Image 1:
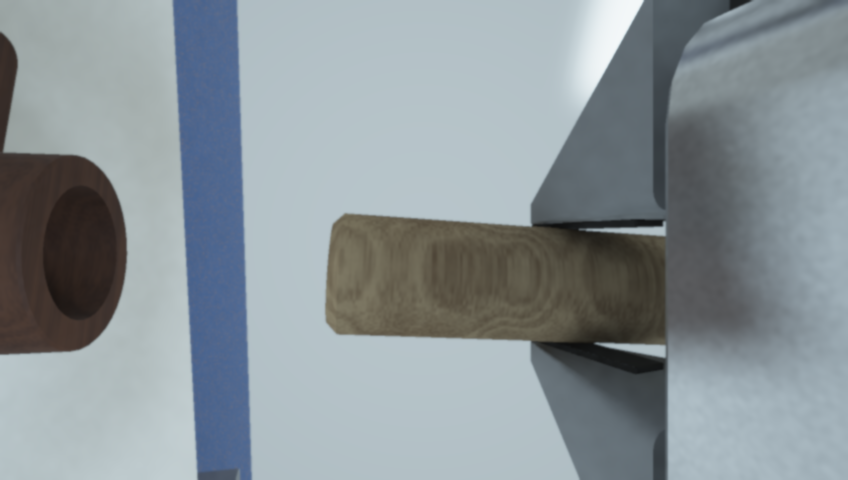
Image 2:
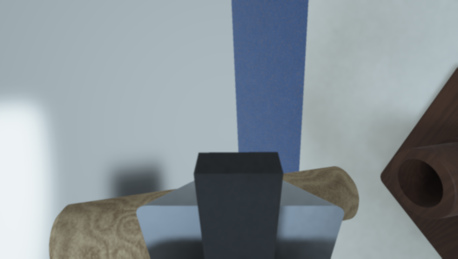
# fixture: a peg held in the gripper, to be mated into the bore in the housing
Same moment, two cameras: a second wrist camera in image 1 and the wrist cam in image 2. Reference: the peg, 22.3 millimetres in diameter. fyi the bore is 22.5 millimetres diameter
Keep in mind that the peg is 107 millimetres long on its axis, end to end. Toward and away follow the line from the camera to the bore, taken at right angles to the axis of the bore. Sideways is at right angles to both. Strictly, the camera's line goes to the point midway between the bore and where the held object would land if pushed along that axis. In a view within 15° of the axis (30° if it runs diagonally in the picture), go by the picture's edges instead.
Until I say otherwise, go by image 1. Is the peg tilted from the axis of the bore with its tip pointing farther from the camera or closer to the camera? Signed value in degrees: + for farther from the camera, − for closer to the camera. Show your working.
If it were straight, the peg would be seen about 90° from end-on
It's seen about 86° from end-on
Its back end leans 90 - 86 = 4° closer to the camera, so its tip points farther from the camera
=> +4
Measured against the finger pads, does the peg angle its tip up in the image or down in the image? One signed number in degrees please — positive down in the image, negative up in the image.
-4
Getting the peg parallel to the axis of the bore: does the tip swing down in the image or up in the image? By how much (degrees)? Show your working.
Tip at [330, 272]
50 mm back along its center line: [583, 285]
If it were straight, that would be at [575, 268]
The difference has a component of 16.5 px down in the image
At about 4.9 px/mm, that's 16.5 / 4.9 = 3.4 mm
Its back end leans asin(3.4 / 50) = 4° that way, so its tip points up in the image
=> Down, 4°
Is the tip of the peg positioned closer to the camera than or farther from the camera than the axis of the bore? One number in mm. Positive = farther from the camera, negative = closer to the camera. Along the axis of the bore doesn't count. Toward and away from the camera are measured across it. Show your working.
Image 1: tip at [330, 272], bore at [85, 252]
Image 2: tip at [342, 191], bore at [418, 182]
Let g be the gap along the axis, d the offset away from image 1's camera, and s the offset downward in image 1
s ≈ 4.0 mm
In image 1 it looks 35.9 mm out along the axis: 0.9 g + 0.43 d - 0.01 s = 35.9
In image 2 it looks -1.5 mm across the axis (down is positive): -0.79 d - 0.61 s = -1.5
Solving: g = 40.5 mm, d = -1.2 mm
=> -1.2
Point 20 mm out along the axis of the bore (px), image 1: [213, 251]
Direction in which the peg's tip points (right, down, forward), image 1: [-0.99, -0.06, -0.14]
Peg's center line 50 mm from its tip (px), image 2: [230, 211]
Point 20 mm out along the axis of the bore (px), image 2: [380, 189]
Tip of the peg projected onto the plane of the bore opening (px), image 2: [424, 178]
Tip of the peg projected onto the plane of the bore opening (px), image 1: [80, 276]
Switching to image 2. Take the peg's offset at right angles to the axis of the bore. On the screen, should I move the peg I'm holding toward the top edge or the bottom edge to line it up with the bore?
bottom
